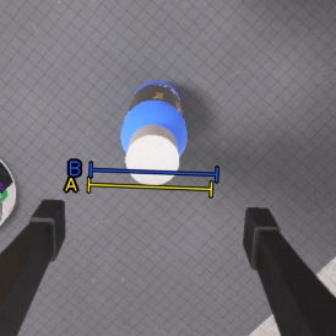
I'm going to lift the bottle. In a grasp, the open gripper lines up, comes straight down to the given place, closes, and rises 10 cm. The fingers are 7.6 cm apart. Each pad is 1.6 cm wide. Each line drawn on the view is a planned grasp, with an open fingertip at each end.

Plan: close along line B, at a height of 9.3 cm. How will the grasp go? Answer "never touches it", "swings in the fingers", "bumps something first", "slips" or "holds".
slips
